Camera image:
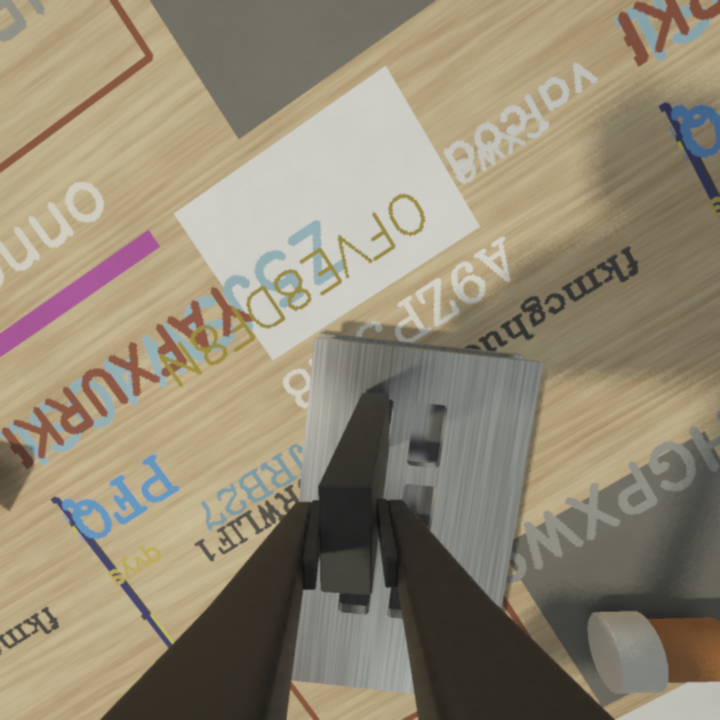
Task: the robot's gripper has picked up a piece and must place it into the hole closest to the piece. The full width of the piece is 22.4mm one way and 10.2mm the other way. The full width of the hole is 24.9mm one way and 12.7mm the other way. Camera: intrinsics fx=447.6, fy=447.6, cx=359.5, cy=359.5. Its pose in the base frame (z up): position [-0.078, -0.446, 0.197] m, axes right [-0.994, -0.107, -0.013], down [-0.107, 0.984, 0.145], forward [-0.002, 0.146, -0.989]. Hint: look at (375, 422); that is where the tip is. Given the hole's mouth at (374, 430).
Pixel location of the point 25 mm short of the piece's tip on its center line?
(369, 445)
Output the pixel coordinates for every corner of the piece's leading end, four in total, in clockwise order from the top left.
(362, 394), (387, 394), (387, 451), (362, 450)
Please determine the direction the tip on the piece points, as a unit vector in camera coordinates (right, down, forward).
[0.10, -0.14, 0.98]
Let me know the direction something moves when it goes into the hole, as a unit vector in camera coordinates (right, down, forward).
[0.01, -0.15, 0.99]
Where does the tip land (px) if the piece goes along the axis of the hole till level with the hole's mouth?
(375, 420)
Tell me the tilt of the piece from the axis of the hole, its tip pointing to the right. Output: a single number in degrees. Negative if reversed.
5
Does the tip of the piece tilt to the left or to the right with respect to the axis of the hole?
Right
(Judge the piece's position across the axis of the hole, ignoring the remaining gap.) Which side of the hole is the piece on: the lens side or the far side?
the lens side
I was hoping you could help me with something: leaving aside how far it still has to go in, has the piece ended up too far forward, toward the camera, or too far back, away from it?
forward
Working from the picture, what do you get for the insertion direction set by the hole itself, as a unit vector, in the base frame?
[0.00, 0.00, -1.00]
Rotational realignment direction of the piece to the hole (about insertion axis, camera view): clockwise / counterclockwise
clockwise
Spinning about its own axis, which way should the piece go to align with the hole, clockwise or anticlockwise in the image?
It should go clockwise.
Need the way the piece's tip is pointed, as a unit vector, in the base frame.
[-0.09, -0.01, -1.00]
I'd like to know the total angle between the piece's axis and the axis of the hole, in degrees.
5
